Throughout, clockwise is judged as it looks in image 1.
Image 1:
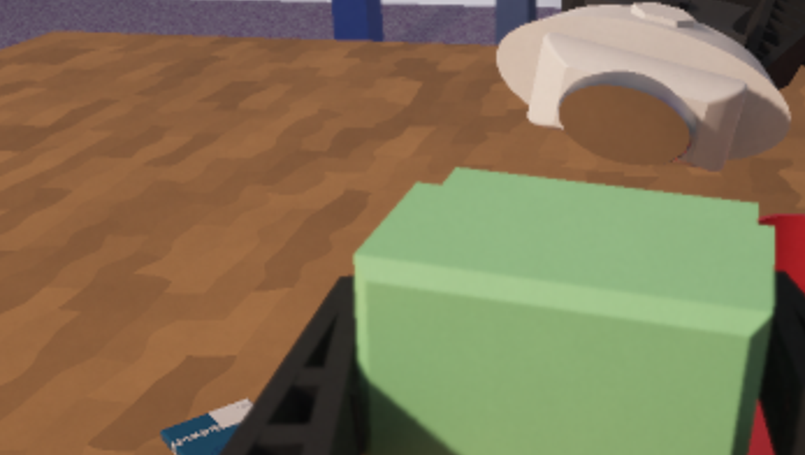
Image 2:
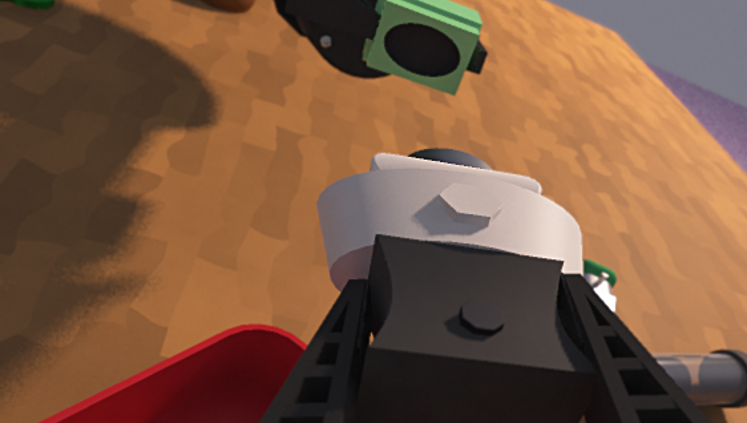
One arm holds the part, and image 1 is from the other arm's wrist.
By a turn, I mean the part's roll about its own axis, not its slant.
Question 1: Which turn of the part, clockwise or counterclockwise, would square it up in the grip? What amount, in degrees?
Clockwise, 13°

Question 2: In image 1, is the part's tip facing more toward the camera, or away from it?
Toward

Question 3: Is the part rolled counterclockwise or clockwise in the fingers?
Counterclockwise
